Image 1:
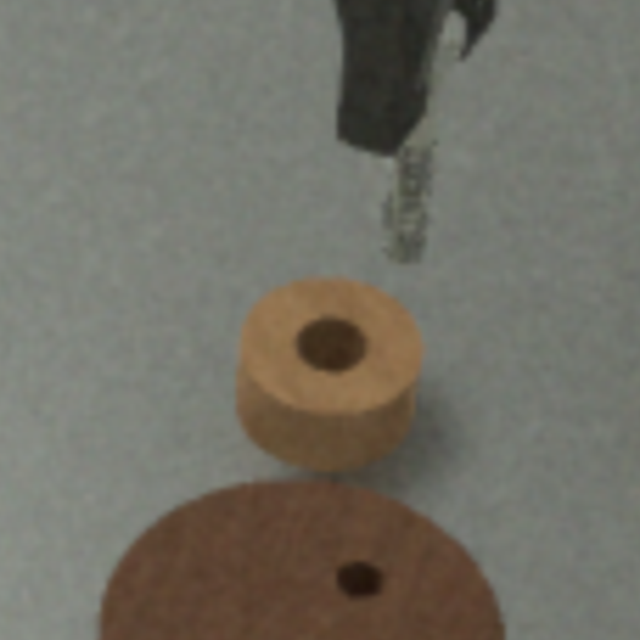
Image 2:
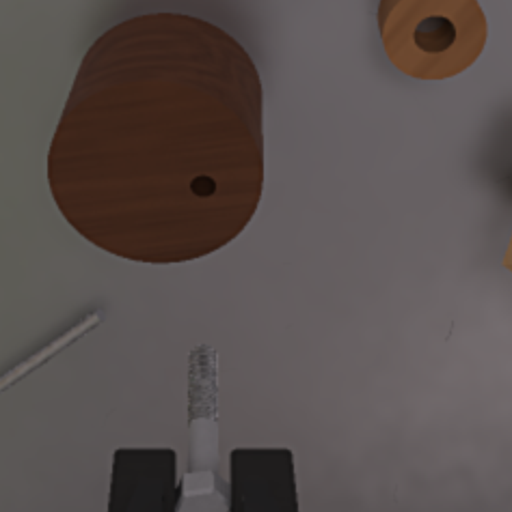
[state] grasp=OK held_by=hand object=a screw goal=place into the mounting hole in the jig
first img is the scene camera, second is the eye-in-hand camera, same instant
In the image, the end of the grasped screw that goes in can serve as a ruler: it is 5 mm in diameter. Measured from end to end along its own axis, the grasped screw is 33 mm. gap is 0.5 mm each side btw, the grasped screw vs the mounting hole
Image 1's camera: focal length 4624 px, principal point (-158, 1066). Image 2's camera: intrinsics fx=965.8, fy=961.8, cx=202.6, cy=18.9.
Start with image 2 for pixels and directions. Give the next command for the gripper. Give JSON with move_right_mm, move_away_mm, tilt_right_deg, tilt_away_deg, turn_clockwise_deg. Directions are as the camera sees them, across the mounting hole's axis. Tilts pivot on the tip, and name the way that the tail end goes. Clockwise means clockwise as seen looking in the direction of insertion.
{"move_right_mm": -2.7, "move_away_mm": 1.5, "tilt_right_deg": -3, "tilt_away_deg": 3, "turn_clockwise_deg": 0}
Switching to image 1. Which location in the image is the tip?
(403, 252)
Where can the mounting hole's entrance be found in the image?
(359, 580)
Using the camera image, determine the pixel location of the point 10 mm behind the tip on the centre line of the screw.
(409, 185)
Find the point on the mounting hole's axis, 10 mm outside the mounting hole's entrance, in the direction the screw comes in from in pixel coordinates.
(367, 527)
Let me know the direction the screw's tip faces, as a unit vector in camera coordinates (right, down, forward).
[0.02, 0.60, 0.80]
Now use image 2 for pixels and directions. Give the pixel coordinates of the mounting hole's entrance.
(203, 186)
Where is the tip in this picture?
(203, 354)
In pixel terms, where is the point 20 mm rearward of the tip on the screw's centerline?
(203, 442)
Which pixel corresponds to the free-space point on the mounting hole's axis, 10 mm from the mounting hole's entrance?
(200, 212)
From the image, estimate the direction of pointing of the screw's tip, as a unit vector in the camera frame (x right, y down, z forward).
[0.00, -0.37, 0.93]
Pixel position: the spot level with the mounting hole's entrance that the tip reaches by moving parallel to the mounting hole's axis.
(215, 181)
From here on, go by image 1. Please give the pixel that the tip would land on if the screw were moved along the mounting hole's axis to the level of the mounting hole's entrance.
(360, 560)
